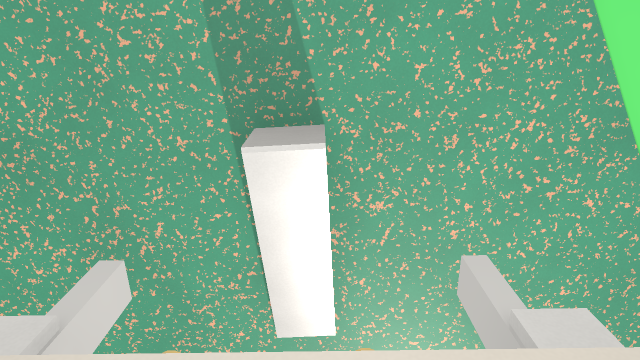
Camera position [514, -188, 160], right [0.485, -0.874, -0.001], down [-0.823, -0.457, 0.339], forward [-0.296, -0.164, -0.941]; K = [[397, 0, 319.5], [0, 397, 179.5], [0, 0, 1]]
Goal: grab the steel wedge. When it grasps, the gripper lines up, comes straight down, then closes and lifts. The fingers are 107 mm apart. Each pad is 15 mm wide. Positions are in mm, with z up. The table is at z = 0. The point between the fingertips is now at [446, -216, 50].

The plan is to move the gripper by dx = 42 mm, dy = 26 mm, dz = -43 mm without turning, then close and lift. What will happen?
The fingers miss it, and close on air.

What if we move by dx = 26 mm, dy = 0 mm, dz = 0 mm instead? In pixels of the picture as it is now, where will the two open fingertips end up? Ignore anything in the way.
[157, 216] and [508, 210]

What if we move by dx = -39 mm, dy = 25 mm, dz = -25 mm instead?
[65, 290] and [330, 286]

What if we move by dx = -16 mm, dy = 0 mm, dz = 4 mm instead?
[105, 323] and [433, 319]

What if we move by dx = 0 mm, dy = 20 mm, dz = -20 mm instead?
[103, 224] and [396, 220]

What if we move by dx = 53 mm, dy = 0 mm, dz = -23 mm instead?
[212, 123] and [527, 118]

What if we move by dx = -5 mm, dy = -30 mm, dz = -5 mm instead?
[210, 317] and [513, 313]

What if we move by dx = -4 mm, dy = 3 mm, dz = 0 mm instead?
[116, 284] and [443, 280]
